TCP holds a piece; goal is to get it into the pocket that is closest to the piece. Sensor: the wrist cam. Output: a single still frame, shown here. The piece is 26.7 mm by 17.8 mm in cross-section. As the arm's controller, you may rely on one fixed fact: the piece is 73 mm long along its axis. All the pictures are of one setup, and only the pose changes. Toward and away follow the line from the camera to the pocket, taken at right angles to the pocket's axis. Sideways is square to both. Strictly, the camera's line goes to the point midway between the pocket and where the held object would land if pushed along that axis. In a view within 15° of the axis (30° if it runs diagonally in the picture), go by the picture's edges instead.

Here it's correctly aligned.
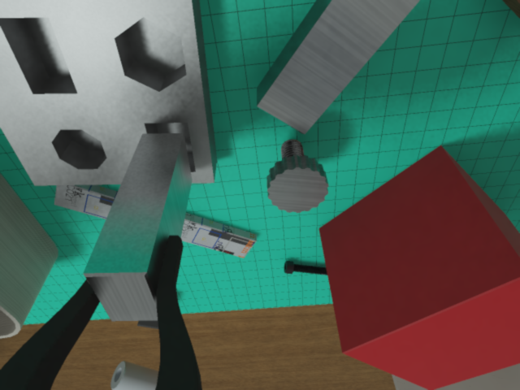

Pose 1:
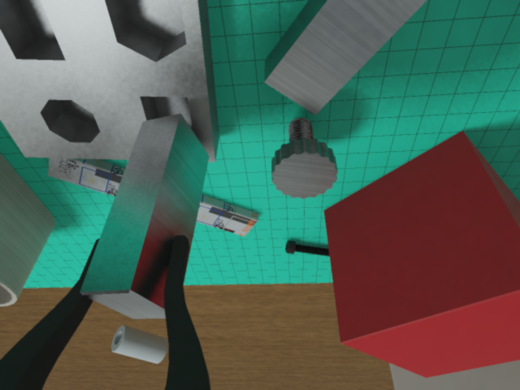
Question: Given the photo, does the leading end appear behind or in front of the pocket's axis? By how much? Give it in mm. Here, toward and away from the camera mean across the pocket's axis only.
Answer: behind, 2 mm
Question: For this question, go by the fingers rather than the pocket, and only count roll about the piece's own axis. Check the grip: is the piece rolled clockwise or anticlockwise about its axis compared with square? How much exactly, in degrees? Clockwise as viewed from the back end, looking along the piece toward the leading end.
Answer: anticlockwise, 18°
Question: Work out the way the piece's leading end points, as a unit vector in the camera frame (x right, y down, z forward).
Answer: [0.07, -0.82, 0.56]

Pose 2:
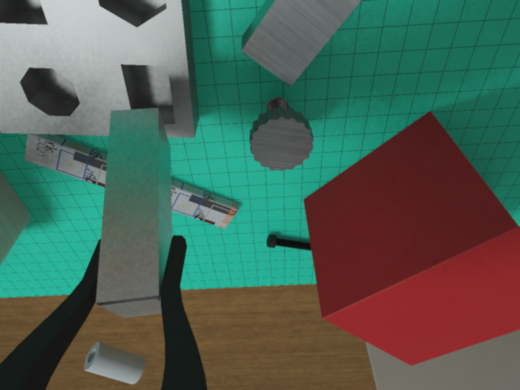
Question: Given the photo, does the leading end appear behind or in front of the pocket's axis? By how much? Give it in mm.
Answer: behind, 5 mm
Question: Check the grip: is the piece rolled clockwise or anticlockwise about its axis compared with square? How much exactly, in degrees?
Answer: clockwise, 3°
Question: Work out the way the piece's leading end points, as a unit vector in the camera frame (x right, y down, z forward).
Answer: [-0.13, -0.88, 0.45]

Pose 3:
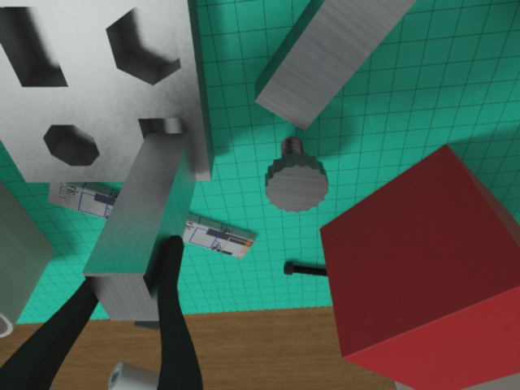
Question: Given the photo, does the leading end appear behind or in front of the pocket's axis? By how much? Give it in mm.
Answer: behind, 3 mm
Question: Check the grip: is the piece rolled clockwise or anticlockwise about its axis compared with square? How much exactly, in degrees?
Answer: 0°
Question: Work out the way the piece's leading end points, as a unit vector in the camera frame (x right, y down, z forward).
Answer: [0.02, -0.68, 0.73]
